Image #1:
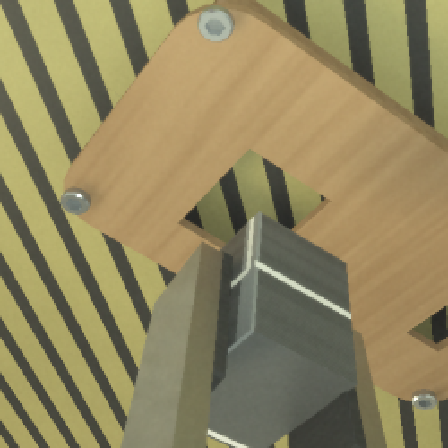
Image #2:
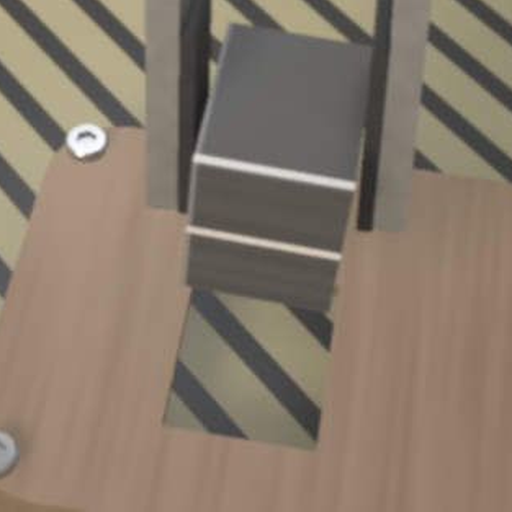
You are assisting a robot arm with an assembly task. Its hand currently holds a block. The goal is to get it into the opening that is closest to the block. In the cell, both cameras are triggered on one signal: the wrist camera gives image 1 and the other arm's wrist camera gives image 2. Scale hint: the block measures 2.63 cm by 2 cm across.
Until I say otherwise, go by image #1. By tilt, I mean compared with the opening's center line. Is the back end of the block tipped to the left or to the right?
right
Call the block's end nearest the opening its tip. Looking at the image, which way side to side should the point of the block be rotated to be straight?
Right
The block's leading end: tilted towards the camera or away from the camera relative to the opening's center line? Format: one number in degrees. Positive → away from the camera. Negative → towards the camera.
1
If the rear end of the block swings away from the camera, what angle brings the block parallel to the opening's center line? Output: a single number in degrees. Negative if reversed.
1
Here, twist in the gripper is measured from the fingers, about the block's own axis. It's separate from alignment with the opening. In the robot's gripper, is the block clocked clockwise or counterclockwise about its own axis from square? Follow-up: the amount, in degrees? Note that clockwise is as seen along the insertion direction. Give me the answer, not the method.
3° clockwise
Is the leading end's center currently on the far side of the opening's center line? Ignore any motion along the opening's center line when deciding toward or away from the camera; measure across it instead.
no
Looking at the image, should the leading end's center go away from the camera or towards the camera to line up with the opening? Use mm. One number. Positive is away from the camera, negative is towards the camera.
6
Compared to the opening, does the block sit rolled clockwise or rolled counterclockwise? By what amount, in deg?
1° clockwise
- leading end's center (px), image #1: [259, 277]
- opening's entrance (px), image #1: [252, 212]
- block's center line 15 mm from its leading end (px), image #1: [255, 346]
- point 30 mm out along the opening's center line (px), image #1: [233, 325]
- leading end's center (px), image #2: [269, 224]
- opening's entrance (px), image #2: [253, 353]
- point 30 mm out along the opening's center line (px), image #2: [263, 230]
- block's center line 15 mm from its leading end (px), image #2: [280, 152]
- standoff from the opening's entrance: 23 mm
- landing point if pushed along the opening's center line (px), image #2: [261, 316]
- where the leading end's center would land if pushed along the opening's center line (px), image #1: [270, 195]
